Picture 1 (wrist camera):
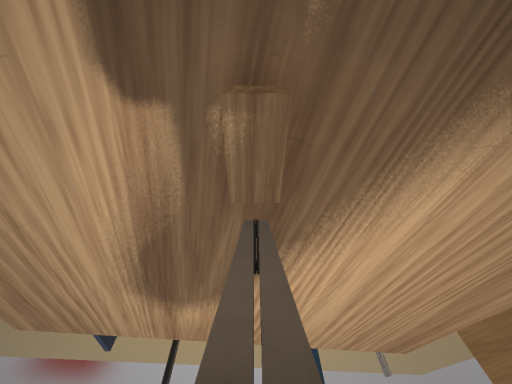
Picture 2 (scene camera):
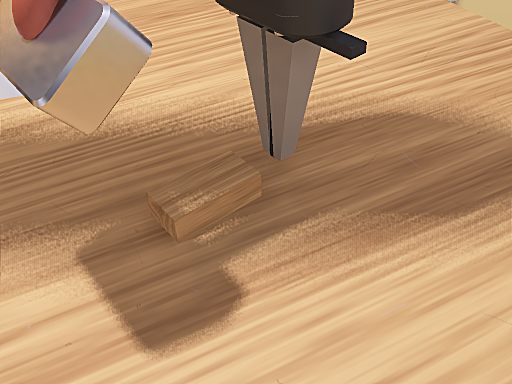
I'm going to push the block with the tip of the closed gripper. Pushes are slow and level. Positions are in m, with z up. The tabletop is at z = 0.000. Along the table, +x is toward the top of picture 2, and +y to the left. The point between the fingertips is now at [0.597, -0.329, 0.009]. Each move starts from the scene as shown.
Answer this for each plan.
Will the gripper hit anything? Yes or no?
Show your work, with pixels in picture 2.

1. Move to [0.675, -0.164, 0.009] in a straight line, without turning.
Path of the gripper's tip: [278, 153] to [47, 92]
Height above the table: 0.009 m to 0.009 m
Nothing is in the way.
Answer: No

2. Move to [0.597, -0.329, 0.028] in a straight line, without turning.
Path of the gripper's tip: [278, 153] to [279, 126]
Height above the table: 0.009 m to 0.028 m
Nothing is in the way.
Answer: No
